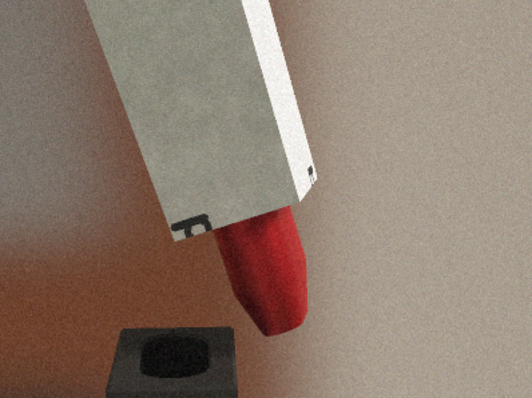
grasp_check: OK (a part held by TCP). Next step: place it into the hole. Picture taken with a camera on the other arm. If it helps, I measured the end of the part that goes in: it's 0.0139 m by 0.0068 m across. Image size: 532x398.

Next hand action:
Swing the part's tail end 18° right and 5° closer to the camera, pivoting on its tip. Roll it 11° counterclockwise, as seen from its tail end. Move the part 11.7 mm left and 3.4 mm closer to the camera. Then push it straight in.

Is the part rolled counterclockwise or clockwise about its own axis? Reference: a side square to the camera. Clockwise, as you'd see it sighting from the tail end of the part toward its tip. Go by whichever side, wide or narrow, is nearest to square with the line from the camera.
clockwise
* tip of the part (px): [286, 322]
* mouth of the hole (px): [174, 354]
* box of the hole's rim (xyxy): [138, 334, 208, 377]
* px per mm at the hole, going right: 9.7
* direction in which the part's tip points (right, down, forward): [0.32, 0.89, 0.33]
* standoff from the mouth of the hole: 2.2 mm
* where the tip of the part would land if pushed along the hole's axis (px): [285, 342]
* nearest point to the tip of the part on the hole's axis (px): [173, 333]
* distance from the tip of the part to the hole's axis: 12.2 mm
